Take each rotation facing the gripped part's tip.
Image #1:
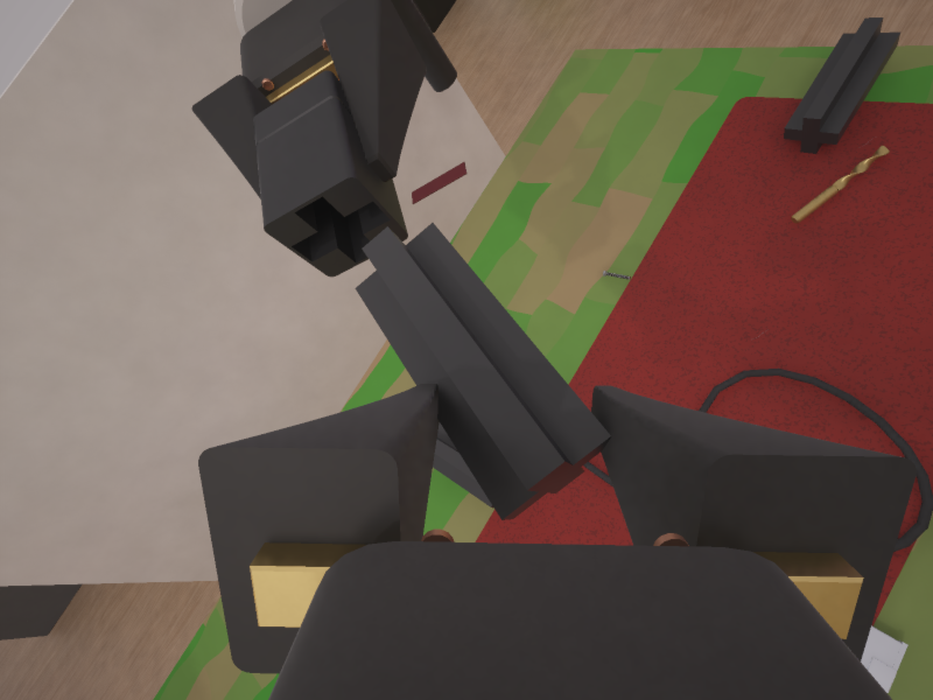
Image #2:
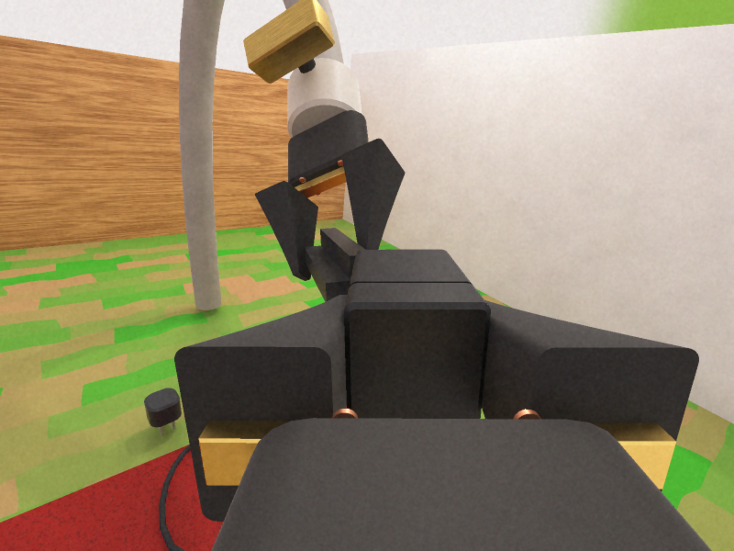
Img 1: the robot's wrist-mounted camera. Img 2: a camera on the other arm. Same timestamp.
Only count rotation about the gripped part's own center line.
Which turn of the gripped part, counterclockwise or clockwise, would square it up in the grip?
counterclockwise
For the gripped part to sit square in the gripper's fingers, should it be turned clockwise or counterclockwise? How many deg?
23.6° counterclockwise
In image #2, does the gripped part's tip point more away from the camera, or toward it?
toward
